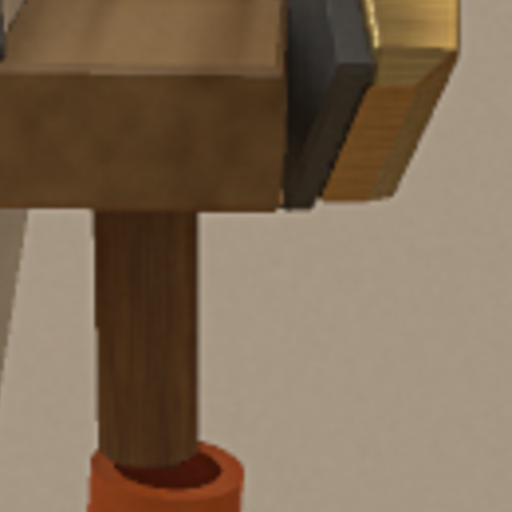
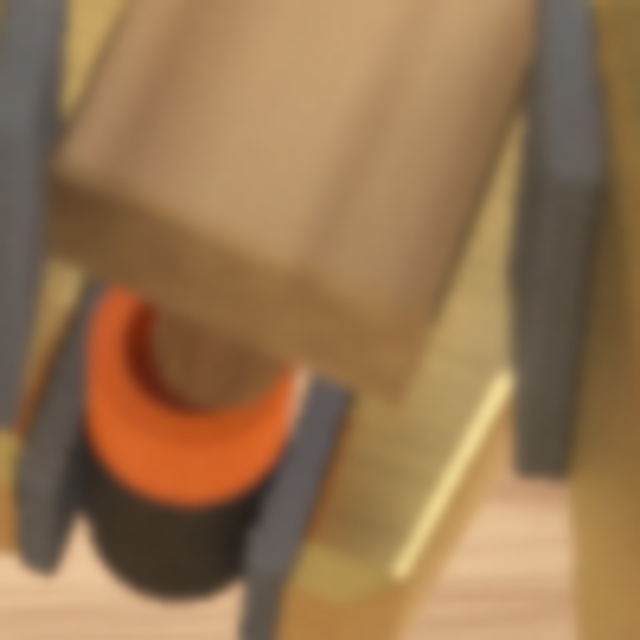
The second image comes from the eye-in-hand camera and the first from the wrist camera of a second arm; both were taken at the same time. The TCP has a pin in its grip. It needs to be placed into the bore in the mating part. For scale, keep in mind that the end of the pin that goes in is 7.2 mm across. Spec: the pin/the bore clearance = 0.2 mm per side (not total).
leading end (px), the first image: (149, 452)
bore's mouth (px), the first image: (167, 466)
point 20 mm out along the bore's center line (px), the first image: (191, 196)
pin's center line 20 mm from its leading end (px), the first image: (145, 183)
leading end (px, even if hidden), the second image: (220, 350)
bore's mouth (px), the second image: (194, 347)
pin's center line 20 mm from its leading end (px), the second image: (278, 178)
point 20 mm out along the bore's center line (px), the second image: (211, 176)
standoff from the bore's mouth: 0.9 mm
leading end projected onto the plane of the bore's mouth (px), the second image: (219, 357)
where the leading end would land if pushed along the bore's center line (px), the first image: (148, 464)
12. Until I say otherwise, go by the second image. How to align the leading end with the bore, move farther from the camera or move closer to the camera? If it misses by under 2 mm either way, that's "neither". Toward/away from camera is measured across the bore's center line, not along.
neither
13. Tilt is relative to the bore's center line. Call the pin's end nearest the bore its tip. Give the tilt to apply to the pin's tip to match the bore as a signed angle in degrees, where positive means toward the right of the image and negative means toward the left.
+5°
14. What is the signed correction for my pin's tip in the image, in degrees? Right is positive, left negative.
5°
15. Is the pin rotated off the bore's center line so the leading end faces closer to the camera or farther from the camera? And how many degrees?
1° closer
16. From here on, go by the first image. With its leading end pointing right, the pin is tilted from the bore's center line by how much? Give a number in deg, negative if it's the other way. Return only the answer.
5
